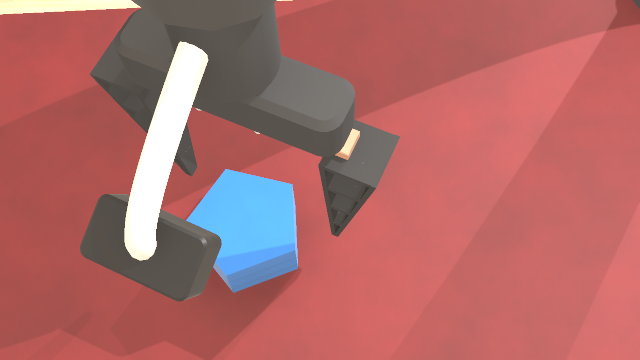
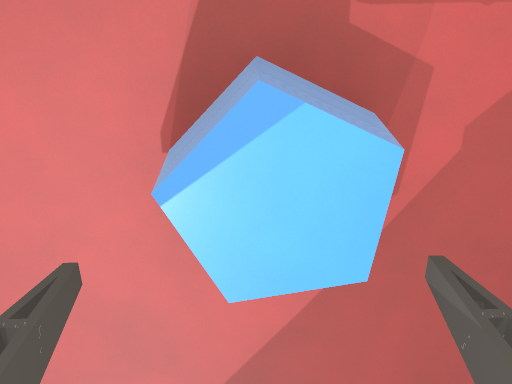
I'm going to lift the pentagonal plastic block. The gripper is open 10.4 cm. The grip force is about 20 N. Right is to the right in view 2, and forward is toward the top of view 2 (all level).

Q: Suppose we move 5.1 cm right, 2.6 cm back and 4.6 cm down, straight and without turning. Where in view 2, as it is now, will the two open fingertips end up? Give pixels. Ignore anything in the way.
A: (250, 259) and (502, 254)

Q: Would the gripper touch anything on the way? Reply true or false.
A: true
